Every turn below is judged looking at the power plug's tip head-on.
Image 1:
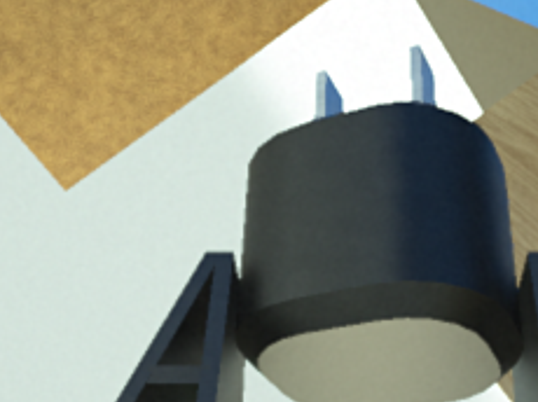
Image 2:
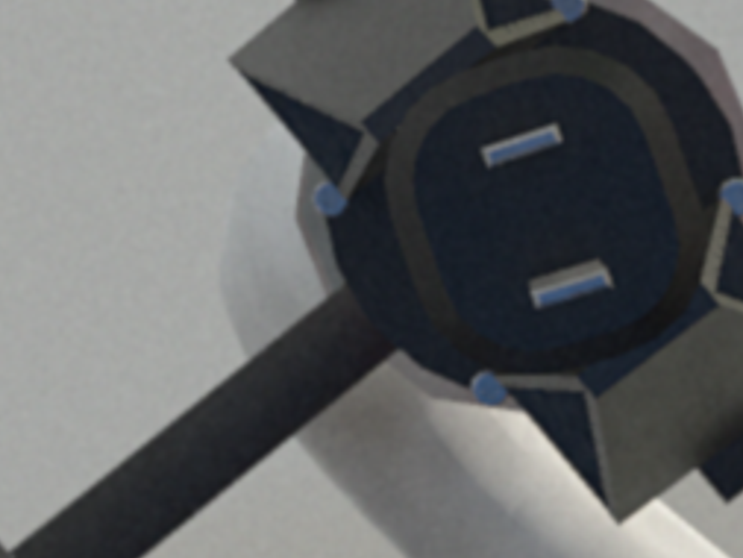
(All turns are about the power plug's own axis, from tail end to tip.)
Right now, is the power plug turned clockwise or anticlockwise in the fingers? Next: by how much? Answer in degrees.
21° clockwise

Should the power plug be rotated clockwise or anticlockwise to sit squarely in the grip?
Anticlockwise
